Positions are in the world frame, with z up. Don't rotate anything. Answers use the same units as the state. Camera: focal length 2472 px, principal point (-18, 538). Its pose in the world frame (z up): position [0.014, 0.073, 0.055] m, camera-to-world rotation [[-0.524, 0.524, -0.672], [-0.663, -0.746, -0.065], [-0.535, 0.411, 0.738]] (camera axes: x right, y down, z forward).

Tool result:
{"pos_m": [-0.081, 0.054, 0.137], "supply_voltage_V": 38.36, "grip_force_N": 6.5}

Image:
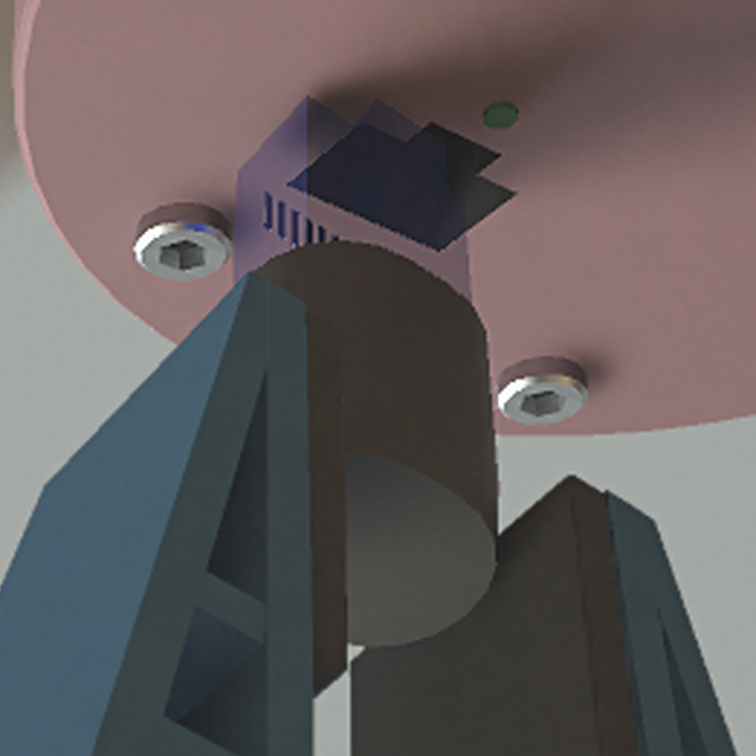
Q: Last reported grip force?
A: 6.5 N

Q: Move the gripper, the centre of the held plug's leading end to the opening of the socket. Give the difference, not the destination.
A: [-0.005, -0.003, 0.001]
